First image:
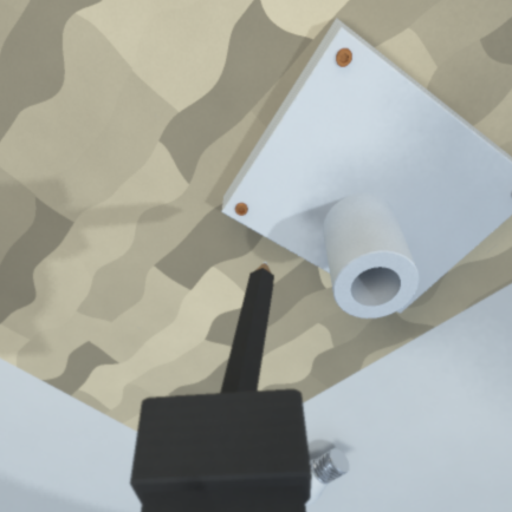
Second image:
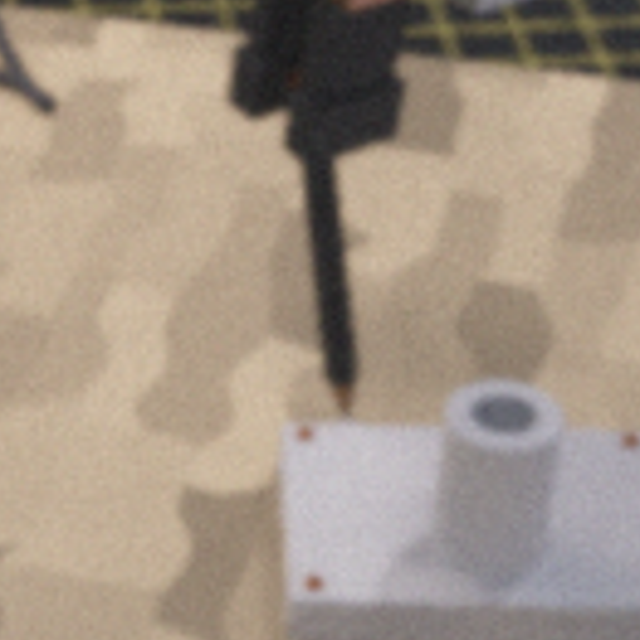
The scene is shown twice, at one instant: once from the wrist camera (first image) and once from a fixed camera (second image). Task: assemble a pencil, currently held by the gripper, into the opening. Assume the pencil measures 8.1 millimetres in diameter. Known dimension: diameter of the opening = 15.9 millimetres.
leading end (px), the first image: [265, 262]
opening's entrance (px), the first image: [375, 287]
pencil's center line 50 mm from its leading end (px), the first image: [246, 357]
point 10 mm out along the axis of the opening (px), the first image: [380, 306]
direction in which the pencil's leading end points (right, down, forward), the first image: [0.14, -0.58, 0.80]
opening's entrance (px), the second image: [504, 414]
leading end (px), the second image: [347, 423]
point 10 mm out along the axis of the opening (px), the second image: [509, 379]
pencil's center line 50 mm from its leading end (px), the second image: [326, 233]
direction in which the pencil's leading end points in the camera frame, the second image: [0.18, 0.80, 0.57]
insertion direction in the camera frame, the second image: [0.03, 0.76, 0.65]
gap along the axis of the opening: 3.6 mm
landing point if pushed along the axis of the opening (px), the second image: [346, 435]
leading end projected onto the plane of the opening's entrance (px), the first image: [265, 256]

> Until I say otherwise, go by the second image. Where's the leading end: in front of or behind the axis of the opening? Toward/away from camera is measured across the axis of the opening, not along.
in front

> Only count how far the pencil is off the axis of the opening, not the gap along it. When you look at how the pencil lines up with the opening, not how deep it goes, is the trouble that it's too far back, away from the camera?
No

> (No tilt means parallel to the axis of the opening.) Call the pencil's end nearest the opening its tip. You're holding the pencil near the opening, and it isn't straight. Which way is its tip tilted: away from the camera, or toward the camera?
toward

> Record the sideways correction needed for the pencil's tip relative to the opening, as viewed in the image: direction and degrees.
Left, 10°

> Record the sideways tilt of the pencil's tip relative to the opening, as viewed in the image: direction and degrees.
Right, 10°

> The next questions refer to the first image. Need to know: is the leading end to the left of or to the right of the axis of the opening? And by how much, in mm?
left, 32.7 mm
